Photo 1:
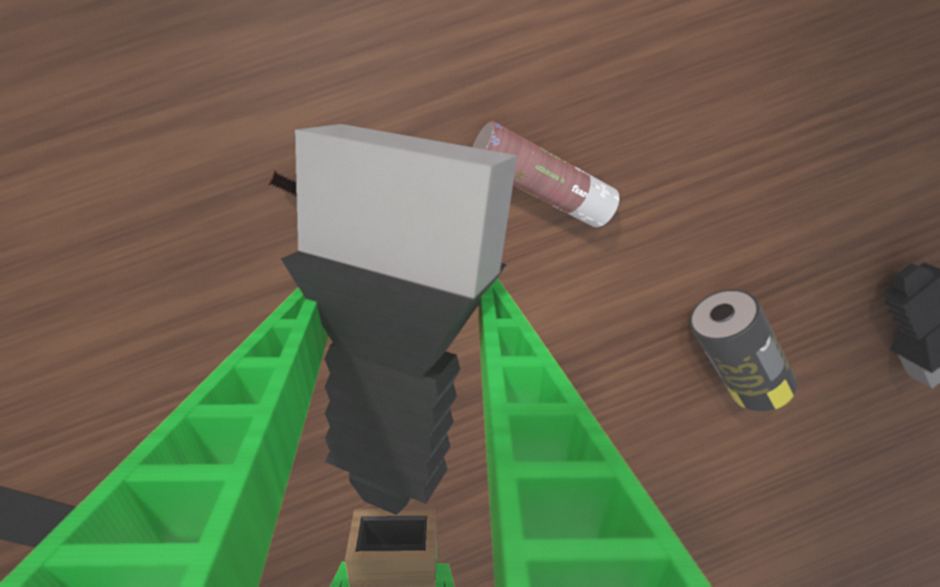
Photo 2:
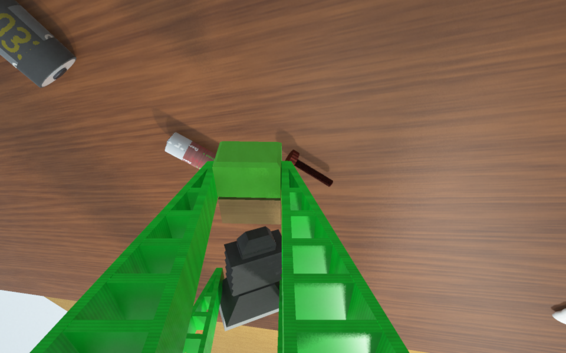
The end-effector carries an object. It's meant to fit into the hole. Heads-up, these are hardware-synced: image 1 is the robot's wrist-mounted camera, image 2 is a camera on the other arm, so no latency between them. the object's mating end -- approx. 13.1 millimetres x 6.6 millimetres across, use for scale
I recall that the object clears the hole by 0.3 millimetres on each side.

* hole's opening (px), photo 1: [392, 532]
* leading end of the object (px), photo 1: [384, 501]
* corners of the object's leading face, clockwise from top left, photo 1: [373, 488], [405, 501], [396, 515], [363, 501]
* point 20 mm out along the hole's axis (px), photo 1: [386, 471]
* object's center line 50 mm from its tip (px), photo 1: [398, 281]
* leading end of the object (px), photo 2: [257, 233]
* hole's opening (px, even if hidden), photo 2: [253, 210]
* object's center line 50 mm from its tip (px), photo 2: [252, 291]
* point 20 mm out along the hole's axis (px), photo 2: [256, 246]
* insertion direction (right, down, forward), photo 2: [0.00, -0.76, -0.65]
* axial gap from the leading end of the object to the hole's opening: 11.4 mm
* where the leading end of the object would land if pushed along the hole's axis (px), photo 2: [255, 211]
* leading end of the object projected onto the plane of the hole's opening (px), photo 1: [388, 535]
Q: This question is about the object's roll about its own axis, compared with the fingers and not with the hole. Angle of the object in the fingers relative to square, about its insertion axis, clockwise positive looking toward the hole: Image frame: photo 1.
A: +23°
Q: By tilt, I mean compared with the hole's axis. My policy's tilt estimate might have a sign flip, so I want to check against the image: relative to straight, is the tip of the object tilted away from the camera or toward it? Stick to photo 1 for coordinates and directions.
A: The tip is tilted toward the camera.
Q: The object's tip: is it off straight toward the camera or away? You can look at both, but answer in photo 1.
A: Toward, by 5°.
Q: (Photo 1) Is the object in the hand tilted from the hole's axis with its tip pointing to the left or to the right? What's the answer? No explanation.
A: left
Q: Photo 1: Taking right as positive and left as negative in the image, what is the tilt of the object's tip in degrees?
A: -7°
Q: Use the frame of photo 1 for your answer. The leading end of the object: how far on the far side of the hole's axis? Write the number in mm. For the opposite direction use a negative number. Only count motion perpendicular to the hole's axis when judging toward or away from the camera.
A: -0.3
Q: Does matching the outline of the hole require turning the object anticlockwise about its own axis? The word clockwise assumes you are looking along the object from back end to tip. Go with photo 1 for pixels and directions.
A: yes
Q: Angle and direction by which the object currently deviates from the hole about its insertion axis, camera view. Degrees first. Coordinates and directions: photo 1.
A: 24° clockwise
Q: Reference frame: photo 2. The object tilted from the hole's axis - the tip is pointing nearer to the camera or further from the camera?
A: nearer
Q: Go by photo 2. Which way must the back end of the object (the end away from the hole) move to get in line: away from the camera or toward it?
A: Toward it
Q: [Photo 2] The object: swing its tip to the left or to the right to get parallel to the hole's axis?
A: left
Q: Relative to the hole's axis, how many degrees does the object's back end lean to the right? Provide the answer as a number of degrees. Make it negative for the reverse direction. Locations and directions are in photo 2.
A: -5
